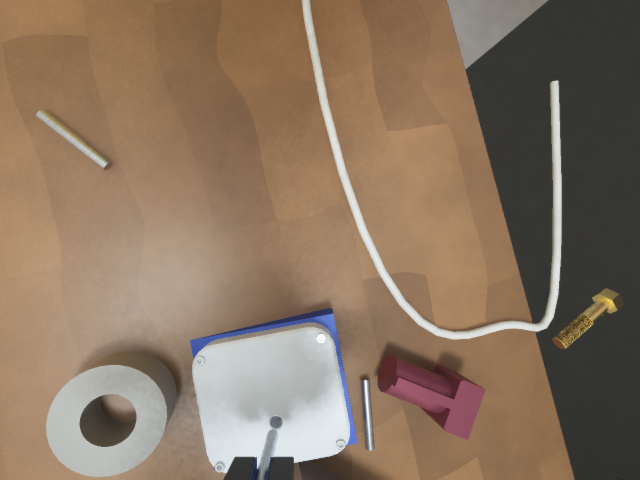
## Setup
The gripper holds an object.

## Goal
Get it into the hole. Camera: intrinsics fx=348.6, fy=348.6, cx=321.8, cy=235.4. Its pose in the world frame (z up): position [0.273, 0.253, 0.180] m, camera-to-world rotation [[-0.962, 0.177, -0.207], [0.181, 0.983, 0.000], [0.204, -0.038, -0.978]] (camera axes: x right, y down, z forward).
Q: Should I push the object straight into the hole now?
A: Yes. It's lined up and straight, so slide it straight in.

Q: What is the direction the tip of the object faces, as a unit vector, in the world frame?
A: [-0.21, 0.00, -0.98]

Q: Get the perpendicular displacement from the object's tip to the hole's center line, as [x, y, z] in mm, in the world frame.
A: [0.0, 0.3, 0.0]

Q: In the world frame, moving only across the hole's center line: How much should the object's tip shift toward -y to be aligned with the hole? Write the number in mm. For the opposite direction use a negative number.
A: 0

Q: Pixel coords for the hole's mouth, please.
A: (276, 423)

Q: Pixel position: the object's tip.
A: (272, 434)

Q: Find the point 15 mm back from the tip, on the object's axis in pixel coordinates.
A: (267, 457)

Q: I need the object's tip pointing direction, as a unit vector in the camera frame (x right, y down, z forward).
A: [0.00, 0.00, 1.00]

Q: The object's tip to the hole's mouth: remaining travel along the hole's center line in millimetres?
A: 10 mm

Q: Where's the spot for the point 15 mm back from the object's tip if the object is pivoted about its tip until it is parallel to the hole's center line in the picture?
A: (267, 457)

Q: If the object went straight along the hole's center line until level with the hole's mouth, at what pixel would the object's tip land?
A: (275, 422)
